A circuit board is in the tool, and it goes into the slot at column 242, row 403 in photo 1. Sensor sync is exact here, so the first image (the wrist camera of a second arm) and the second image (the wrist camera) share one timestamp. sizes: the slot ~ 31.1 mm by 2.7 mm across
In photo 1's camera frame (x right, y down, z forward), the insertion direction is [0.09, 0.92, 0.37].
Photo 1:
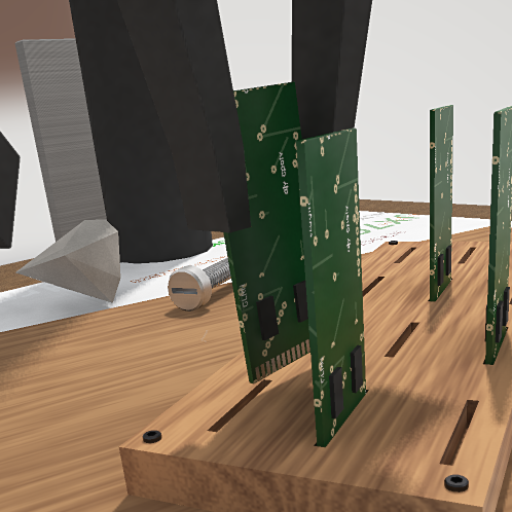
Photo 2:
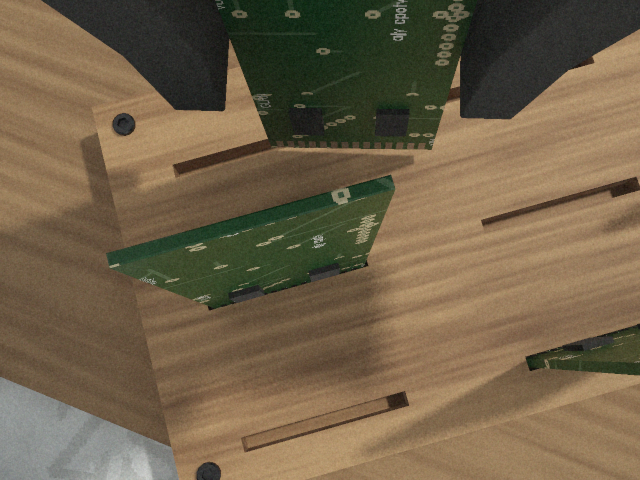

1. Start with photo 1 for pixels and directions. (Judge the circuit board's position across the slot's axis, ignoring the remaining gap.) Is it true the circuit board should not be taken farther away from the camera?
Yes
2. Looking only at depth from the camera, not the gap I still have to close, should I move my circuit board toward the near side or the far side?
Toward the near side.
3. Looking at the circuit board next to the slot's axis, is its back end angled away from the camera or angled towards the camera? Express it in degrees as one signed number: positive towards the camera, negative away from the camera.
0
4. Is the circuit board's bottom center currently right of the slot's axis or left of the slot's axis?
right
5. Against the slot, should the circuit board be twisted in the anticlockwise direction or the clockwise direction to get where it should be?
anticlockwise
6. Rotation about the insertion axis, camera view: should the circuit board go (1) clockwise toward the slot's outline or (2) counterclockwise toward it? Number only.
2
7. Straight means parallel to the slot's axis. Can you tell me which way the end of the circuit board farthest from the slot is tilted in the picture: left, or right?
Left
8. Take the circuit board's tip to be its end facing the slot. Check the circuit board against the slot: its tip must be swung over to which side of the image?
Left
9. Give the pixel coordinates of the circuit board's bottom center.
(290, 362)
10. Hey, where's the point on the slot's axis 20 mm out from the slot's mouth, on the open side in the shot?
(233, 327)
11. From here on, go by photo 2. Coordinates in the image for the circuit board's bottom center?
(350, 144)
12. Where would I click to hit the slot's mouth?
(251, 150)
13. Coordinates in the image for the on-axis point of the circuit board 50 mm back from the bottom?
(345, 5)
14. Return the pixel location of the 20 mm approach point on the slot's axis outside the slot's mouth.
(238, 116)
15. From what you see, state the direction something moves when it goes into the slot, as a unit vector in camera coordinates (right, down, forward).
[0.02, 0.17, 0.99]
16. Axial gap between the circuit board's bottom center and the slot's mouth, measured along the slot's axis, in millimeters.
4.4 mm
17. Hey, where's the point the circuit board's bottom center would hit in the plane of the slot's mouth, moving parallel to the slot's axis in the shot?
(350, 151)
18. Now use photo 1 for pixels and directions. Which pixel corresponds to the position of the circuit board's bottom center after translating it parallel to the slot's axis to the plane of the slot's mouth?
(291, 377)
